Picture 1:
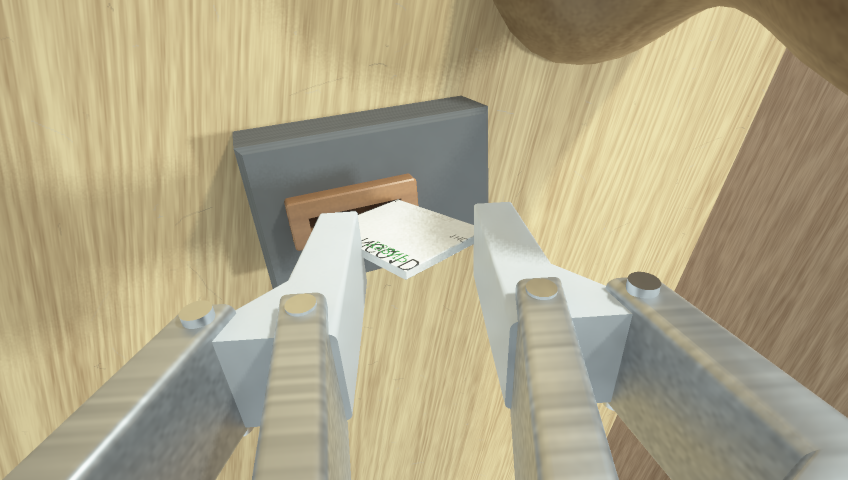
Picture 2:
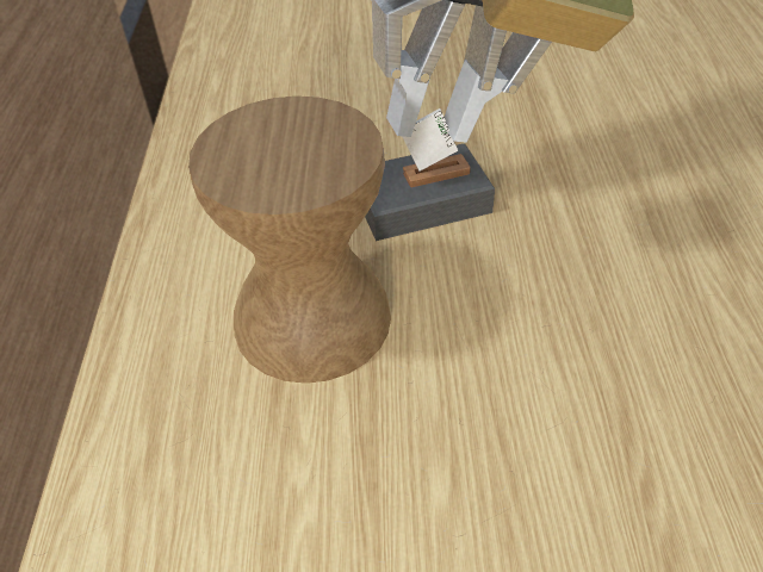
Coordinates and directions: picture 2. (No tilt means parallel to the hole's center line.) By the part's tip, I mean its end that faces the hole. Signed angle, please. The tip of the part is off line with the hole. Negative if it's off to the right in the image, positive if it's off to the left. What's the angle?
-18°
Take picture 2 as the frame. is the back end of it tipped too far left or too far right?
left
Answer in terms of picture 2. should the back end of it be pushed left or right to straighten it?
right
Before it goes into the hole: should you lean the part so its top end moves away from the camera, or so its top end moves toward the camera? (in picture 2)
away
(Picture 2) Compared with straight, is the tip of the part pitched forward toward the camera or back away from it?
The tip is pitched back away from the camera.
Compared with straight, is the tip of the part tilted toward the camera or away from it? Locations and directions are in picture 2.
The tip is tilted 11° away from the camera.
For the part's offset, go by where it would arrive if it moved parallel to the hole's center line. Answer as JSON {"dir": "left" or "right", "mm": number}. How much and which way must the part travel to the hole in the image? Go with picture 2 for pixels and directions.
{"dir": "left", "mm": 1}
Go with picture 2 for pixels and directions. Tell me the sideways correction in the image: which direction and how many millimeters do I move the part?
Left, 1 mm
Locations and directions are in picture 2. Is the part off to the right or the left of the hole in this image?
The right
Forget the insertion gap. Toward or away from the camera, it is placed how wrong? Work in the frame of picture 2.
Too much toward the camera
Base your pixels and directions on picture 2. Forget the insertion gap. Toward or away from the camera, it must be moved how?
Away from the camera
